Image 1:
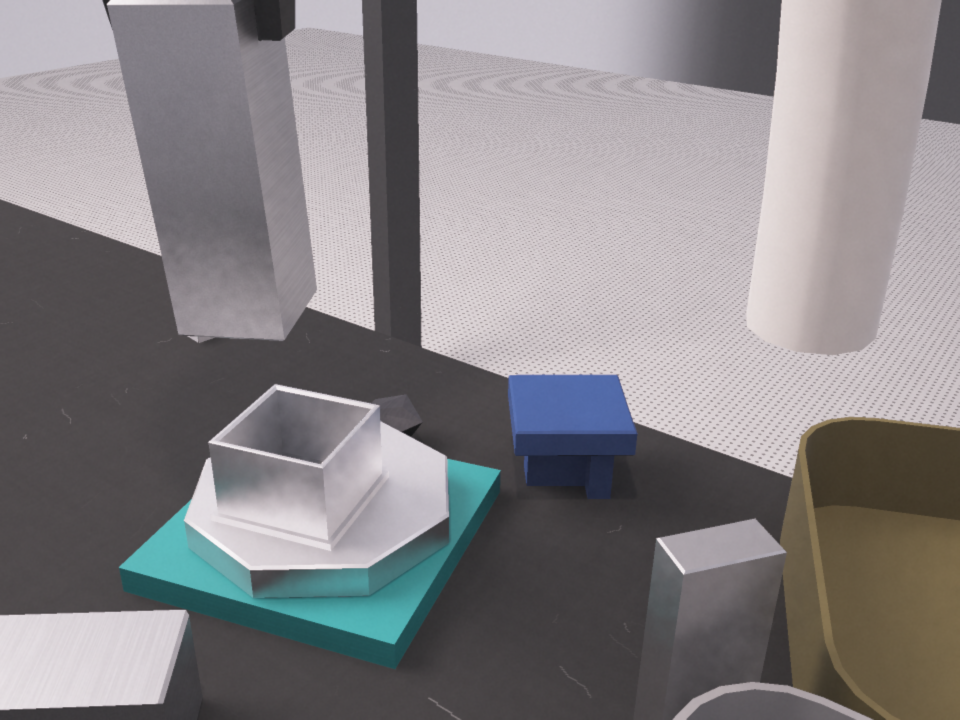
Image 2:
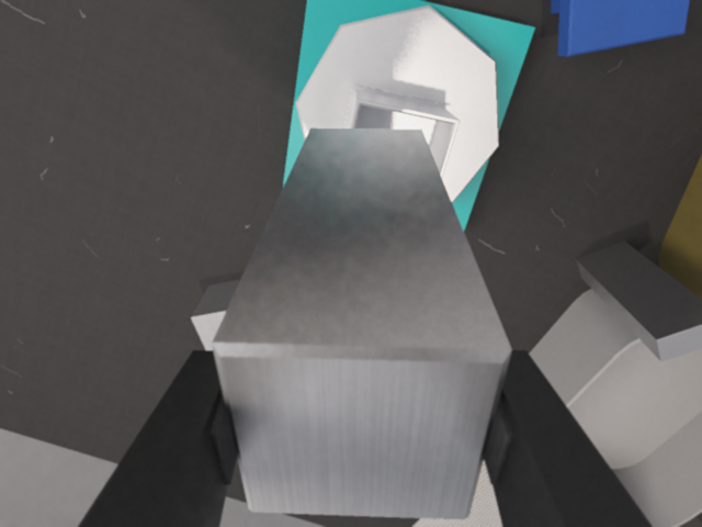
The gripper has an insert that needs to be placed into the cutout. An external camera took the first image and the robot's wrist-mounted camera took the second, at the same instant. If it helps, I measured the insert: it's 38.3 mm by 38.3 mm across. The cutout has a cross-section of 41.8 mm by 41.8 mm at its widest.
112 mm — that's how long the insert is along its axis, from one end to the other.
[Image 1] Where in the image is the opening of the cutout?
[297, 422]
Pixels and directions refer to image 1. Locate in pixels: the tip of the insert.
[251, 314]
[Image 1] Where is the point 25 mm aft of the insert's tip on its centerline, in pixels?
[240, 250]
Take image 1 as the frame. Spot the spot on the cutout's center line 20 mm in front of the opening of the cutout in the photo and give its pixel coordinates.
[293, 375]
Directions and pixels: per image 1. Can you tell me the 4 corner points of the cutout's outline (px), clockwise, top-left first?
[217, 439], [276, 387], [371, 406], [319, 462]
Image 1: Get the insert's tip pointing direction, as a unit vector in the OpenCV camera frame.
[0.02, 0.86, 0.51]
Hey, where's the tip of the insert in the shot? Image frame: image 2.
[365, 180]
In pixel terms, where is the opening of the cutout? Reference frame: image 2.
[395, 161]
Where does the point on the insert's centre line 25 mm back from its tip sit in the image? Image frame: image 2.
[364, 208]
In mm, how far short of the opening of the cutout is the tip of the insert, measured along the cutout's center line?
41.8 mm
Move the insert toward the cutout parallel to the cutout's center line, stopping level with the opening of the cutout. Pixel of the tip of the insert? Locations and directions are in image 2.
[362, 152]
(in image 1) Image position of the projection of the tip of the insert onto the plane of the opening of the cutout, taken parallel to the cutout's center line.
[261, 413]
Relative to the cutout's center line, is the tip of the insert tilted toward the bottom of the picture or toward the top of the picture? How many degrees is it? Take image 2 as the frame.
3 deg up
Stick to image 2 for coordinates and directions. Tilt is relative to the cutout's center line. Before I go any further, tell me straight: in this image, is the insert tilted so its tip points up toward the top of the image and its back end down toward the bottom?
Yes
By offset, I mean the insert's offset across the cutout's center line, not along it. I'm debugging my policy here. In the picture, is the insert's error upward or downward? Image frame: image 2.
Upward
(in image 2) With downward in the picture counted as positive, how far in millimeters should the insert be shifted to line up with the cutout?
+4.0 mm
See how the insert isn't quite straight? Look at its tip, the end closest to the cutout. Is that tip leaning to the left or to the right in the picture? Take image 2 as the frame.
Right
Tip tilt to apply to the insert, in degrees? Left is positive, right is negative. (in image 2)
+2°
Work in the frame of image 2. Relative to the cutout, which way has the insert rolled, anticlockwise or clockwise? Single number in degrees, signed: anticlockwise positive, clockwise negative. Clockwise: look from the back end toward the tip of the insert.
11
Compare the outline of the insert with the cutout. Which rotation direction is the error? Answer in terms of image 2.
Counterclockwise
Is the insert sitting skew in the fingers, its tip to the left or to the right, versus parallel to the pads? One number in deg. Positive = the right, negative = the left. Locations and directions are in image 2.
2
